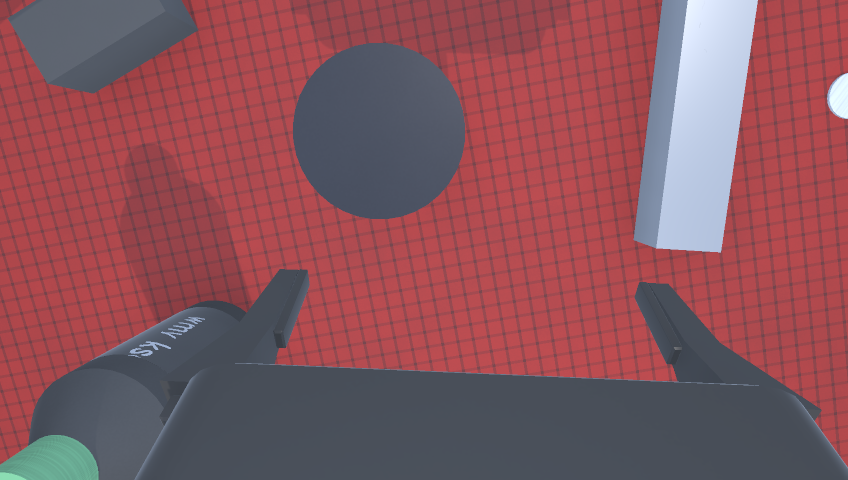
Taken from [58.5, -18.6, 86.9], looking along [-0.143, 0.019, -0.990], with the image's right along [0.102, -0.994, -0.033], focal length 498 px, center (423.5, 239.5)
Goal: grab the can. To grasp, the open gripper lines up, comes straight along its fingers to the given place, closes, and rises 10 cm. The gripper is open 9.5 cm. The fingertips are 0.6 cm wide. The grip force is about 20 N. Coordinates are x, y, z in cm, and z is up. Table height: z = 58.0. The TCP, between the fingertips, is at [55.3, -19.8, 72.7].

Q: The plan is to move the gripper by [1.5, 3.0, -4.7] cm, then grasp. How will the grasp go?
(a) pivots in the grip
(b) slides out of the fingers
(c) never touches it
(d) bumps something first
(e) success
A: b

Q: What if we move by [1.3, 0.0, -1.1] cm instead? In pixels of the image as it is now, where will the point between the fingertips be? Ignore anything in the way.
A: [473, 235]

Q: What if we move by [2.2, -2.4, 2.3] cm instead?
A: [589, 223]

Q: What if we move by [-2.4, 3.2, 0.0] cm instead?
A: [355, 349]
